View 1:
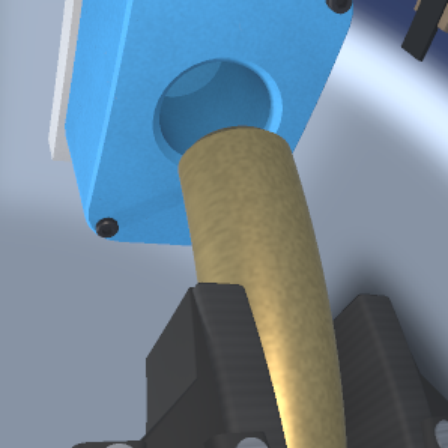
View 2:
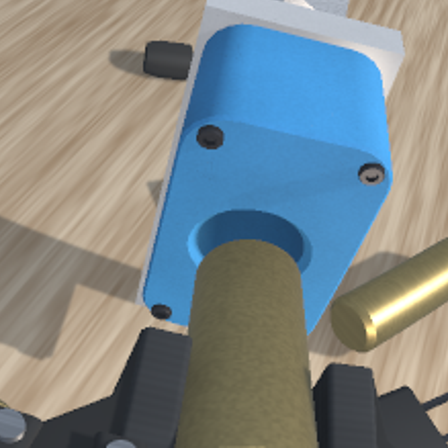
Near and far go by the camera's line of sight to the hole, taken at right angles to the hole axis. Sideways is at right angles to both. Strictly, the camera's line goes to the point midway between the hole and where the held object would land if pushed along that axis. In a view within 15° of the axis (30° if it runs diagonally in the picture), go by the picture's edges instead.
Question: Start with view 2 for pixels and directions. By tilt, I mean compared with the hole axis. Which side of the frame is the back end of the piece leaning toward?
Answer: Right
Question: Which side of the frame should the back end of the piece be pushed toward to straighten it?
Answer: Left
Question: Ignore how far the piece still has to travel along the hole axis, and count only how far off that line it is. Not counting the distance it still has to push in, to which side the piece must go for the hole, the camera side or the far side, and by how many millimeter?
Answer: To the far side, 1.8 mm.
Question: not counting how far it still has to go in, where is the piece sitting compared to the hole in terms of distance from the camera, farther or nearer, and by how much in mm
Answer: nearer, 1.8 mm
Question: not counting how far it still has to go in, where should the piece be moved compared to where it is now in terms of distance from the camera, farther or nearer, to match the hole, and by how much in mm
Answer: farther, 1.8 mm
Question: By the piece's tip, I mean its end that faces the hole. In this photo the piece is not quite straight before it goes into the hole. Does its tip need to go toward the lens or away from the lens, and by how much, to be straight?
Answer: Toward the lens, 19°
